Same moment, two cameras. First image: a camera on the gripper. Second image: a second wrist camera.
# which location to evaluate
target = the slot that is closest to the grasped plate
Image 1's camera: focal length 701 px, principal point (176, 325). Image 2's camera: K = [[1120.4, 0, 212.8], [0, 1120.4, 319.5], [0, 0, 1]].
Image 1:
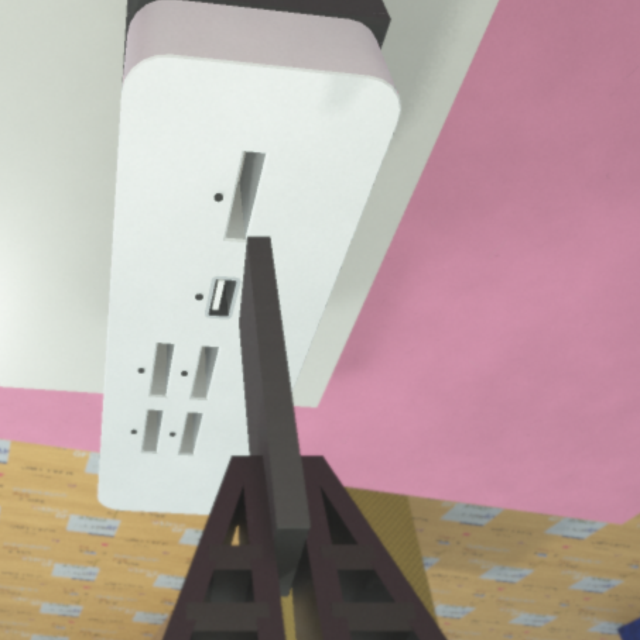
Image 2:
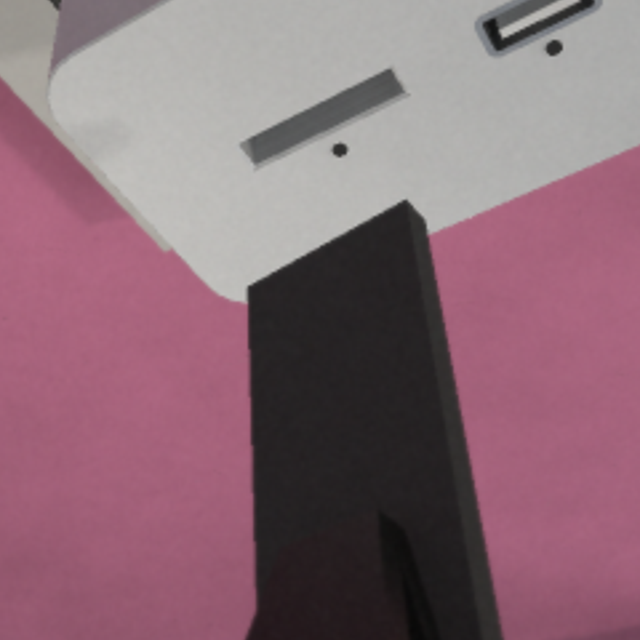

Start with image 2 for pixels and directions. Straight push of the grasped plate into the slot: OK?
Not yet. Twist the grasped plate 6° clockwise, as seen from its back end. Then slide it straight in.
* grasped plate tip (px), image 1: (253, 281)
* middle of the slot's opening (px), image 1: (244, 199)
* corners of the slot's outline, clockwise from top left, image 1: (244, 152), (266, 154), (245, 241), (225, 239)
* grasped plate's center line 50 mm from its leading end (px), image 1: (280, 540)
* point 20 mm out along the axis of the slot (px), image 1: (251, 265)
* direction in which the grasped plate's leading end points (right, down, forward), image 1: [0.00, -0.74, 0.67]
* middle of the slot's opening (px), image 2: (320, 120)
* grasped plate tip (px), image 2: (333, 253)
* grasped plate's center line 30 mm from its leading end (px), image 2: (355, 470)
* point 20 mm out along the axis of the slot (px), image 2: (330, 227)
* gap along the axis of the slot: 24.3 mm
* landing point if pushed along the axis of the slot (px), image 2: (319, 121)
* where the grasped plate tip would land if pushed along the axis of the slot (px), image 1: (244, 199)
